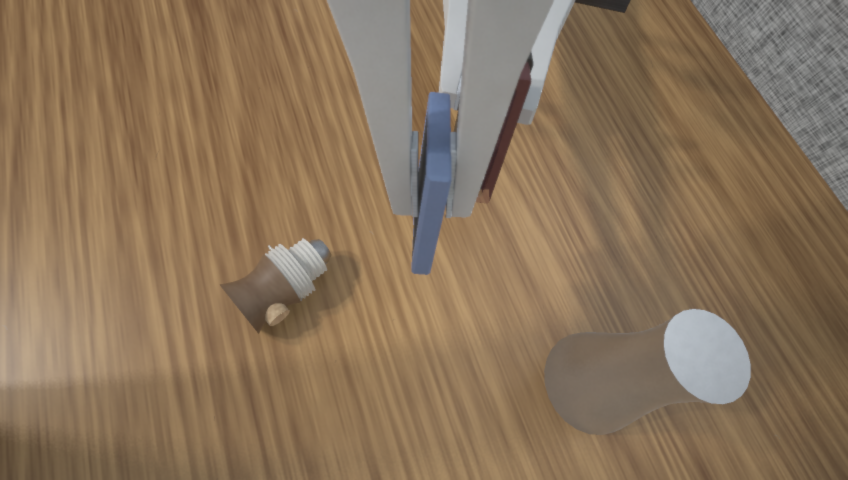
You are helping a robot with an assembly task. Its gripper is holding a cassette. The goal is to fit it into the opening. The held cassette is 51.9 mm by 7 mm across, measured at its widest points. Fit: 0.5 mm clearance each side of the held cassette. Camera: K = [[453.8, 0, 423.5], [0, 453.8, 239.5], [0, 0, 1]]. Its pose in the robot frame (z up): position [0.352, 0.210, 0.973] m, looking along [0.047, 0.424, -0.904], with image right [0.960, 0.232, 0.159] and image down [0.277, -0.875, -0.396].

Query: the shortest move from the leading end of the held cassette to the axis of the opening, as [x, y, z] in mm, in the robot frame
[19.5, 4.2, 4.3]

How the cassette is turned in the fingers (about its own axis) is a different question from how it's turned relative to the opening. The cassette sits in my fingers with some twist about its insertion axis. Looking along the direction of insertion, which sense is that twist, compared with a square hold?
Clockwise

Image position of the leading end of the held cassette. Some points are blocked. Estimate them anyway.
(430, 149)

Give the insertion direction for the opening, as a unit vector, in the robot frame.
[-0.16, 0.97, -0.20]

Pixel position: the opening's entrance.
(485, 148)

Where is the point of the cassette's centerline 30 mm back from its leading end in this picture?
(429, 212)

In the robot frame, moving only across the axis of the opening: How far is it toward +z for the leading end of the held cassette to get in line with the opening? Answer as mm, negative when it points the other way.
4.3

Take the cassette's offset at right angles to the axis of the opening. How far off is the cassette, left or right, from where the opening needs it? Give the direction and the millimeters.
20.4 mm left

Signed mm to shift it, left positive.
-20.4 mm

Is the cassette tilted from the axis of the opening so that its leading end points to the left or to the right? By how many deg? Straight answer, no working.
left, 1°

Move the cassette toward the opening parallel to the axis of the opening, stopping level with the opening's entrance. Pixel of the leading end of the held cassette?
(430, 149)

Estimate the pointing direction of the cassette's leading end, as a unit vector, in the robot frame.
[-0.18, 0.96, -0.20]
